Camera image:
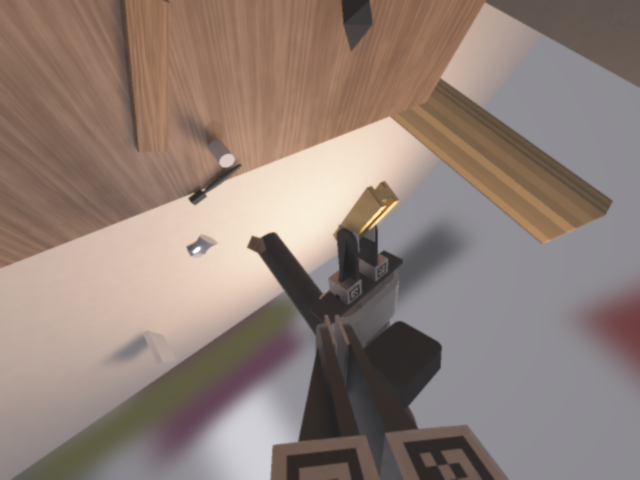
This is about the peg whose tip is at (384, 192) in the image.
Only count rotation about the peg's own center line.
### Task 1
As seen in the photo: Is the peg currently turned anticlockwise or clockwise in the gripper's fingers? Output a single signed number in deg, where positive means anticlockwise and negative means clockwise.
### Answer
-7

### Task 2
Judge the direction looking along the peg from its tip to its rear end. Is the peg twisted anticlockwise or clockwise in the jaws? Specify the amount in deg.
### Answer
7° clockwise
